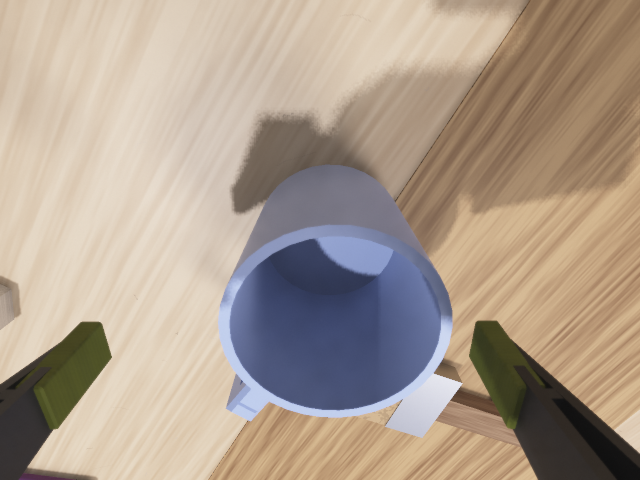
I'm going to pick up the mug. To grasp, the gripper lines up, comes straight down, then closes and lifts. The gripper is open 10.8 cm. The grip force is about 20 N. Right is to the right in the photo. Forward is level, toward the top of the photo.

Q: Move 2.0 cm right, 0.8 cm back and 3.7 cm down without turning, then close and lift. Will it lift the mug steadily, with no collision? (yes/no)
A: yes

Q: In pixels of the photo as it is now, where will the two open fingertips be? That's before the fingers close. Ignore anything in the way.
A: (213, 297) and (484, 296)

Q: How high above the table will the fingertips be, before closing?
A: 4.9 cm
